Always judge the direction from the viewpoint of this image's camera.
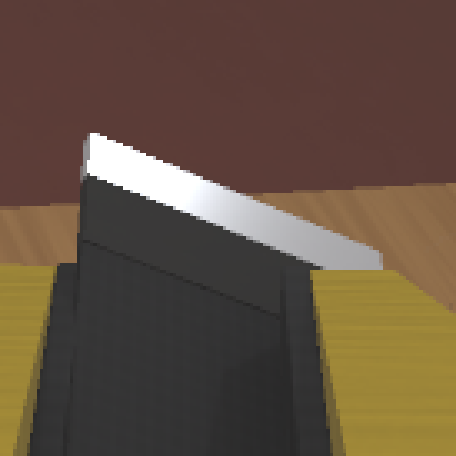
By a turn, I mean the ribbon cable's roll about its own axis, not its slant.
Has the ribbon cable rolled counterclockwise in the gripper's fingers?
no
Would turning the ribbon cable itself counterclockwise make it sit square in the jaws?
yes
